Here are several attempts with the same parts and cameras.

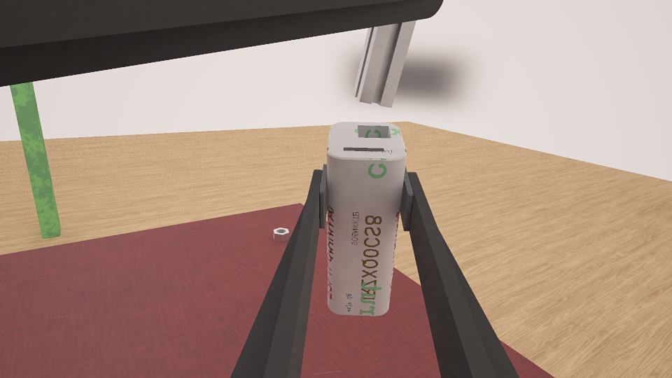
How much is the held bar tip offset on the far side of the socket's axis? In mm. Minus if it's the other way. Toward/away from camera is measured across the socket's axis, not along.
-3.1
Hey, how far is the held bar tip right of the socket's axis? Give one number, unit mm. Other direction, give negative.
-1.3
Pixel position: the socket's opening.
(373, 131)
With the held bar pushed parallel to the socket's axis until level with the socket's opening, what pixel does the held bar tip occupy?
(369, 135)

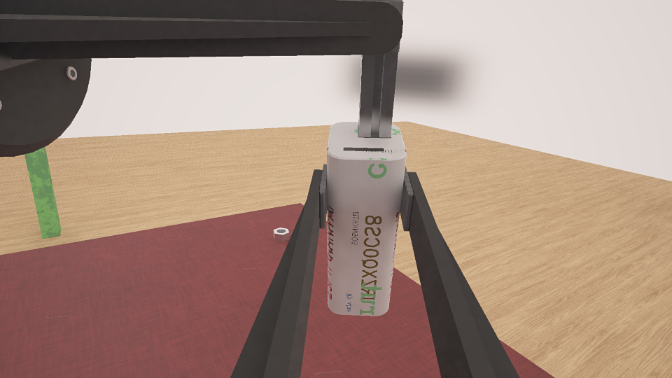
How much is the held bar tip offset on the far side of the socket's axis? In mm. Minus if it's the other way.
0.0
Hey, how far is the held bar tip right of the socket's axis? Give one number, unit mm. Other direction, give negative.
0.0
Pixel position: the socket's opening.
(373, 131)
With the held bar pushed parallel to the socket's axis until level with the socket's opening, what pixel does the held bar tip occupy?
(373, 131)

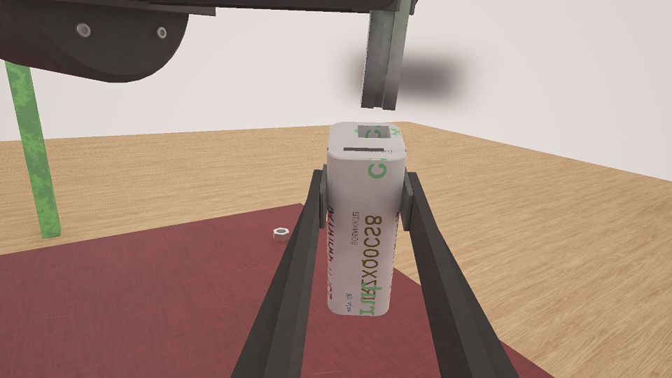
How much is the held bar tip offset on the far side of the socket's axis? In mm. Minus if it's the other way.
-4.0
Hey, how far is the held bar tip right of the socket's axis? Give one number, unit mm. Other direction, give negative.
0.4
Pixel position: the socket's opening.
(373, 131)
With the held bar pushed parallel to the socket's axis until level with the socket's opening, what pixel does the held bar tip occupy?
(375, 136)

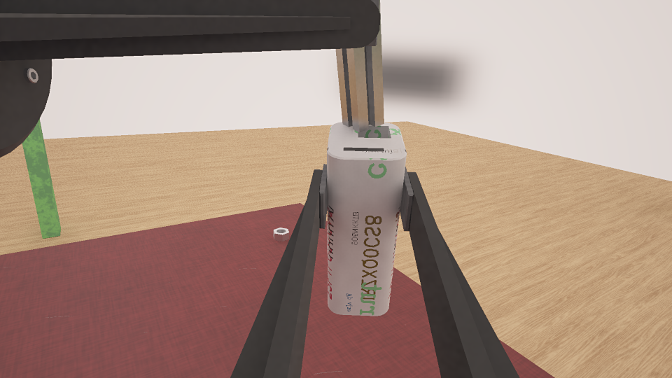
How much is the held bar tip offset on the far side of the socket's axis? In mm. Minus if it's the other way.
4.1
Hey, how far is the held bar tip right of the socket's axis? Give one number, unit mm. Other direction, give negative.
-3.7
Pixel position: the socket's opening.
(373, 131)
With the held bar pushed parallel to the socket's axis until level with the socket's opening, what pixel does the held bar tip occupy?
(363, 126)

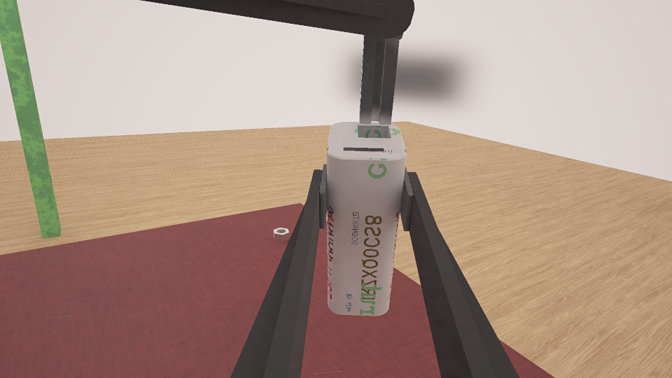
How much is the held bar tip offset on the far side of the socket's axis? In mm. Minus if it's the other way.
2.7
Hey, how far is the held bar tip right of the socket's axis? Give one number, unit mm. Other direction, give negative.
-0.1
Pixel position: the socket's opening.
(373, 131)
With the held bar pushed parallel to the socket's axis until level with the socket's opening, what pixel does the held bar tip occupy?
(373, 128)

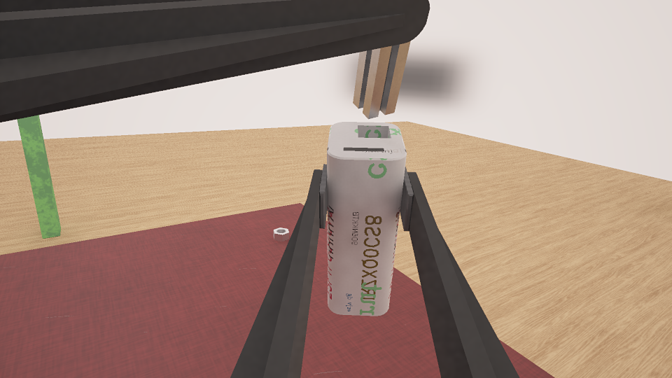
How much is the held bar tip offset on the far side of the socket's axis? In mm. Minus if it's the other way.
4.9
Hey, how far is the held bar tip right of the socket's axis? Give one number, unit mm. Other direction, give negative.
-0.6
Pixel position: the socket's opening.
(373, 131)
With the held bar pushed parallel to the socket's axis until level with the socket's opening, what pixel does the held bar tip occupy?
(372, 125)
